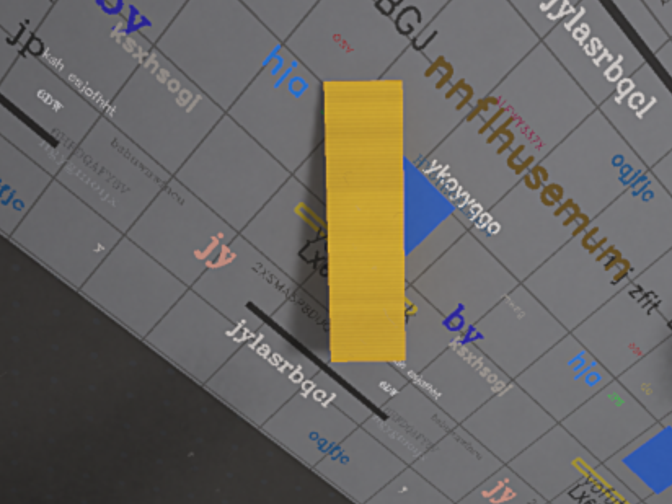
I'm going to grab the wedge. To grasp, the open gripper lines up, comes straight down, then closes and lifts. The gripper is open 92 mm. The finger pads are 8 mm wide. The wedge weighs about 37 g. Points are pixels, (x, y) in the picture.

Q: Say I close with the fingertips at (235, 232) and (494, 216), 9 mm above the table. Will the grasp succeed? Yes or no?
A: Yes
